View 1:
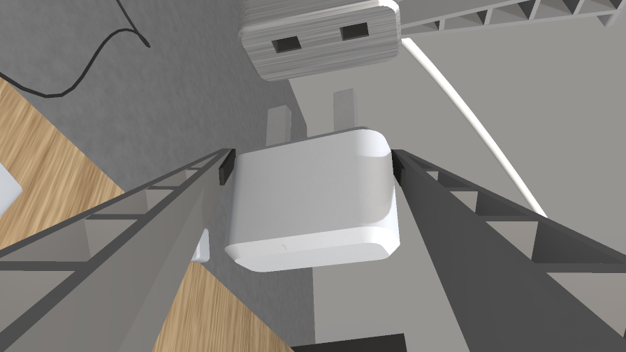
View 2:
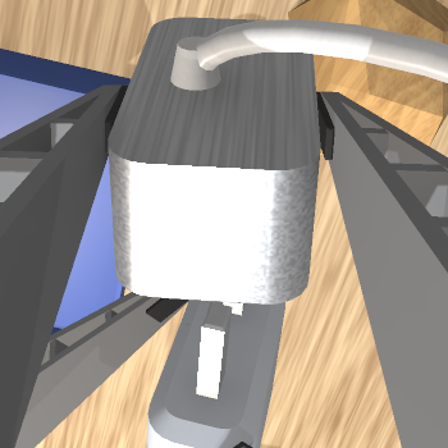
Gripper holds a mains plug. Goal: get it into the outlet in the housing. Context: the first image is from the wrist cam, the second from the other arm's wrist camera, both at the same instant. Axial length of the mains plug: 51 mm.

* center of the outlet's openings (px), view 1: (320, 38)
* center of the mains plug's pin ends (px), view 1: (311, 101)
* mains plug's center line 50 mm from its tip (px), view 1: (310, 256)
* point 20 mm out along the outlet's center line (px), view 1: (323, 90)
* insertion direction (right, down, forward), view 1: [-0.05, -0.91, 0.42]
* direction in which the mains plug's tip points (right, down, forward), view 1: [0.00, -0.88, 0.47]
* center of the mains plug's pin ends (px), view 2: (230, 273)
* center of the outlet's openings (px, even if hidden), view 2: (195, 203)
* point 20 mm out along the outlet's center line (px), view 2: (195, 294)
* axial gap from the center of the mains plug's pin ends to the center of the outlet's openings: 19 mm
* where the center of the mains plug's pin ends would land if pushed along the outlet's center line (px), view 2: (233, 189)
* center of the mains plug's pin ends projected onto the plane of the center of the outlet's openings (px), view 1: (309, 53)
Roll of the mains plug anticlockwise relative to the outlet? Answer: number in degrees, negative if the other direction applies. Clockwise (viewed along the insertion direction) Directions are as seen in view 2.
9
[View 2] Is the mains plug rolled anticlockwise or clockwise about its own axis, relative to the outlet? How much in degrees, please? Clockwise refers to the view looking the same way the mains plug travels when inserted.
anticlockwise, 9°
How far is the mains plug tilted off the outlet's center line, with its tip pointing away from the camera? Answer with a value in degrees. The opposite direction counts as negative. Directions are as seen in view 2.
-2
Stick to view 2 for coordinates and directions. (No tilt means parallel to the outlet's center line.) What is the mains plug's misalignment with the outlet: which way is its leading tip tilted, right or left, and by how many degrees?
Right, 3 degrees
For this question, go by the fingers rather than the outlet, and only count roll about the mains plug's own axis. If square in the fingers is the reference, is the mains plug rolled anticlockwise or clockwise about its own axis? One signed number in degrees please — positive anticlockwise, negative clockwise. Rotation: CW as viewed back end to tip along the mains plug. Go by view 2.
22
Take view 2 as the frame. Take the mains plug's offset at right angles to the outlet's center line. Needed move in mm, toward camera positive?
5 mm
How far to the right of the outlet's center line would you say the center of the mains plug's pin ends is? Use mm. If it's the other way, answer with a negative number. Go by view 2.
7
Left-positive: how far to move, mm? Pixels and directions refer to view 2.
7 mm
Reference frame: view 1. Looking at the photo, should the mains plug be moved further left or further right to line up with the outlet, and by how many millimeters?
Further right, 4 mm
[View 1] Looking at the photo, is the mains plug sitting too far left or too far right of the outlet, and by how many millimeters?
Too far left, 4 mm
